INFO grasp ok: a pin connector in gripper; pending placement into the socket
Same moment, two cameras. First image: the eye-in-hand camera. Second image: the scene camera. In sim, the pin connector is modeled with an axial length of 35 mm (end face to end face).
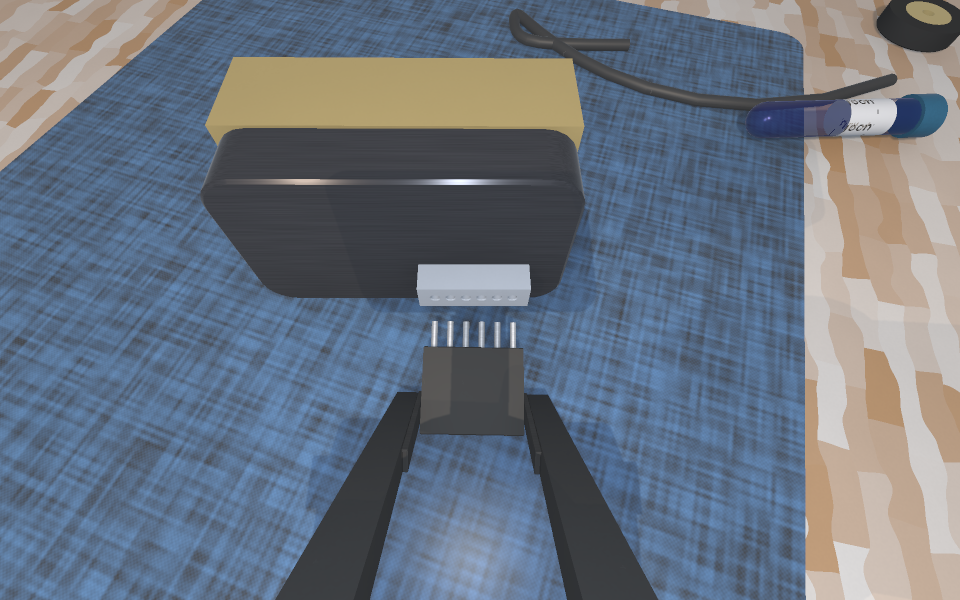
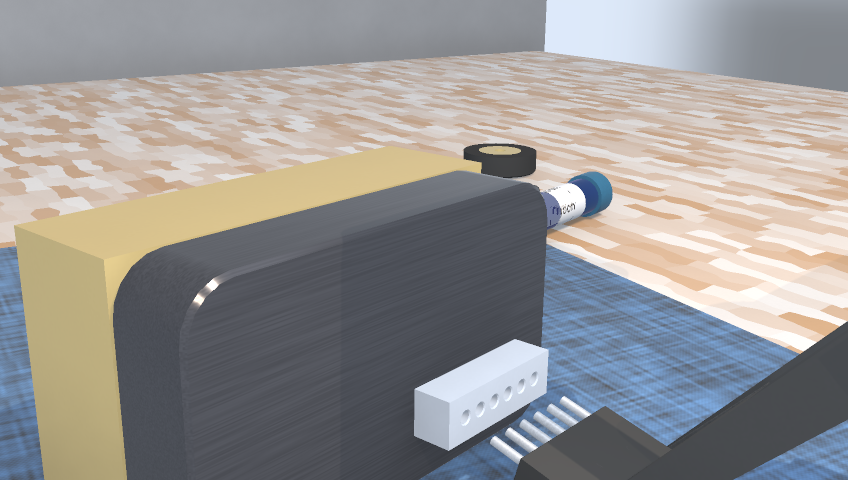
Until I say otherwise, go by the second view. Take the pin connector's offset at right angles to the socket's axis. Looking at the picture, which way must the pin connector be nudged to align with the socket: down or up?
Up
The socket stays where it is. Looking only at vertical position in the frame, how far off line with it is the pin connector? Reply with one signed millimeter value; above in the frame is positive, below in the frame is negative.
-2.3 mm
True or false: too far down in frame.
True
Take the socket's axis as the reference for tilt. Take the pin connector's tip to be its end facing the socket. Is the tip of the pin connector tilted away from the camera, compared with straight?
No
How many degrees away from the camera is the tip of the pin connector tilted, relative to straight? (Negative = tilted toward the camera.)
-7°
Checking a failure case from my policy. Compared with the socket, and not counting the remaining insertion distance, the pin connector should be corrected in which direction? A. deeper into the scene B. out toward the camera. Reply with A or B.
B
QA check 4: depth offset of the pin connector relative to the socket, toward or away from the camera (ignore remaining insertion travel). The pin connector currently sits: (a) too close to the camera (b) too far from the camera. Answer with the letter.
b
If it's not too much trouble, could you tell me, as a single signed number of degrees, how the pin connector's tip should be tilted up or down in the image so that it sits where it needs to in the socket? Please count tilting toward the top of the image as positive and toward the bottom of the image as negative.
-14°
